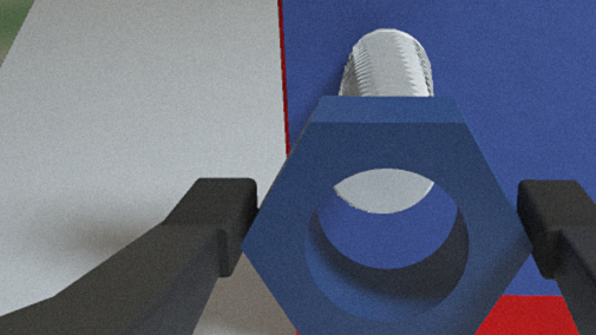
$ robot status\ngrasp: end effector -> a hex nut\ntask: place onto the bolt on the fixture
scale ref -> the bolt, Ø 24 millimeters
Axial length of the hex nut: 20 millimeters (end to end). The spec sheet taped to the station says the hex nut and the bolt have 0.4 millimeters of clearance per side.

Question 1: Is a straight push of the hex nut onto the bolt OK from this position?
No. Swing the hex nut's tail end 6.8° to the far side, pivoting on its leading end. Shift the hex nut 0.15 cm left and 0.07 cm to the far side. Then push it straight on.
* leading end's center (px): (387, 204)
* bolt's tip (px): (381, 163)
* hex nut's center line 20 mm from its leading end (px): (386, 246)
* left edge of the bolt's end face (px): (327, 160)
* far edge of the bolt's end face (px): (378, 212)
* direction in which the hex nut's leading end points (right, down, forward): [0.01, -0.32, 0.95]
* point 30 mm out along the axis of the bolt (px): (376, 233)
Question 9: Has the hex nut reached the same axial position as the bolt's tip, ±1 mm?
no
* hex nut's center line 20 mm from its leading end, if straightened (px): (384, 260)
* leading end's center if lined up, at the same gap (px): (378, 207)
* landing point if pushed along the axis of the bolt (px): (389, 160)
